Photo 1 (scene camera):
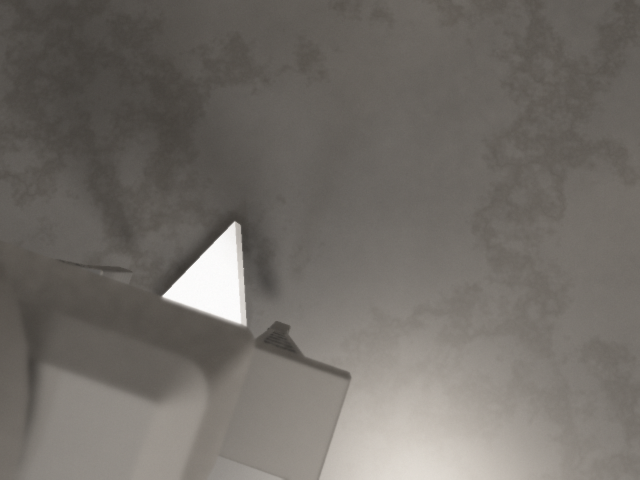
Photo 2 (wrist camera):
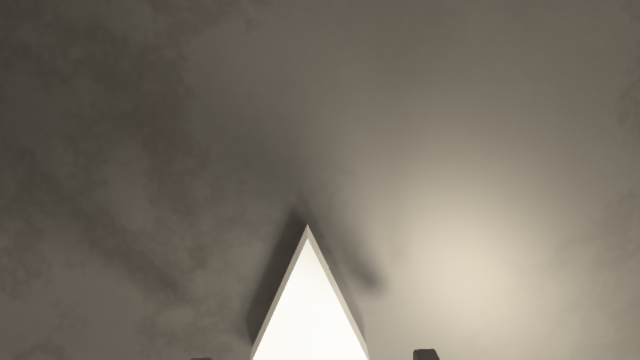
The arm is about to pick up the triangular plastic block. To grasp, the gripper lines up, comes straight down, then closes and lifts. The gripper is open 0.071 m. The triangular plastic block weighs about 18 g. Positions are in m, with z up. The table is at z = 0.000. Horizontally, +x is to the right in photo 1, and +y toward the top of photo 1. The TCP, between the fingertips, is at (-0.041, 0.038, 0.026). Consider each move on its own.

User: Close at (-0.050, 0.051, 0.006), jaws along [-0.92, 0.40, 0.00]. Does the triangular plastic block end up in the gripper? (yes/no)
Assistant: yes

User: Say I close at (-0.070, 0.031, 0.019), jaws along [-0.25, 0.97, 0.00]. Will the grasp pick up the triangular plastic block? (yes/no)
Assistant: no

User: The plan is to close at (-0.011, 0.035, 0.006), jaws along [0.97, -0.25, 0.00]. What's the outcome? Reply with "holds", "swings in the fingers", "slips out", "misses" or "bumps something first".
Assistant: bumps something first
